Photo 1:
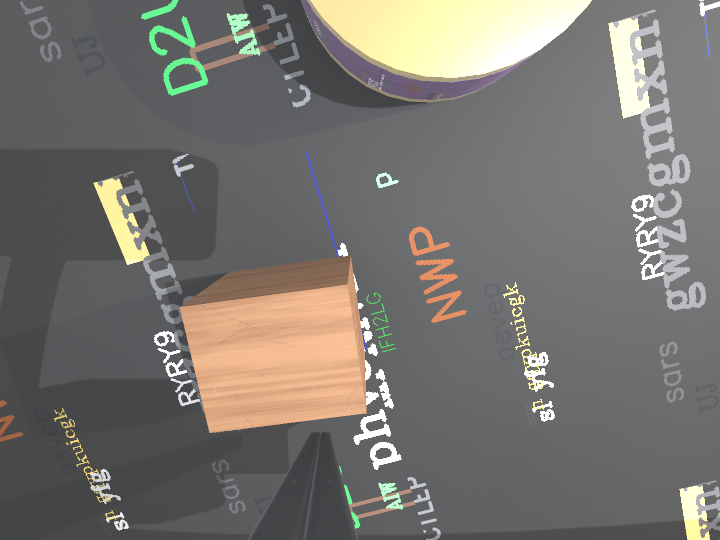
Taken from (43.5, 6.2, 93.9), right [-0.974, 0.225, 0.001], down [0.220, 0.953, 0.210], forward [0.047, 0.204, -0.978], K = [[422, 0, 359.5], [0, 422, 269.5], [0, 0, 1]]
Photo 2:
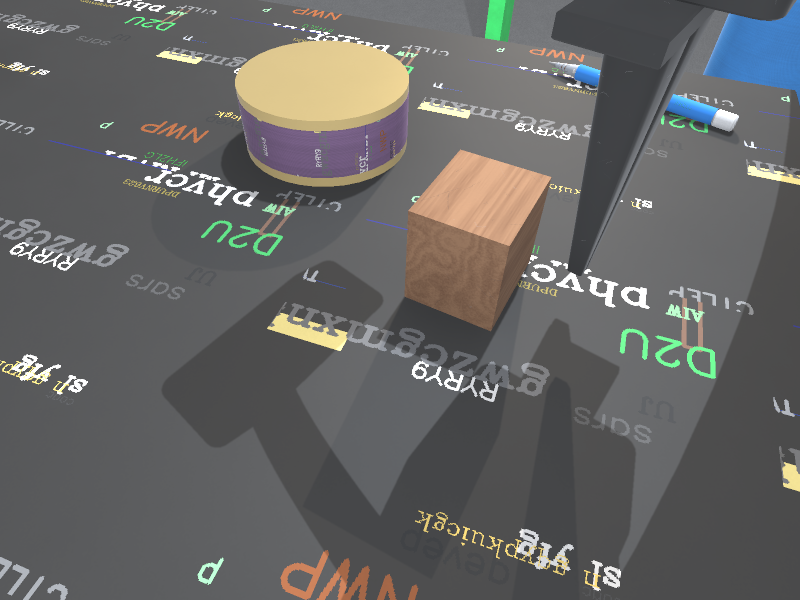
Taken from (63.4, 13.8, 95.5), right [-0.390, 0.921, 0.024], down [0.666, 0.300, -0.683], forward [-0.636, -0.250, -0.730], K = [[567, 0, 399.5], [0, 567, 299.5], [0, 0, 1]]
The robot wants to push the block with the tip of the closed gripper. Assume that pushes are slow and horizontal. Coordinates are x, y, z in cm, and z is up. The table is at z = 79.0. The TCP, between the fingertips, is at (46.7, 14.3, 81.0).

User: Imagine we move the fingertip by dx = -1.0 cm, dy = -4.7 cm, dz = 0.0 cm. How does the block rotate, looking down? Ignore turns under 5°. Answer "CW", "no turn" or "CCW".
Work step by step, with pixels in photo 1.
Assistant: The push goes from (320, 437) to (315, 304).
In photo 1, it goes mostly up.
The center of mass is at (288, 333).
The push's line passes right of the center of mass.
Pushing up, right of the center of mass, turns it counterclockwise.
Answer: CCW
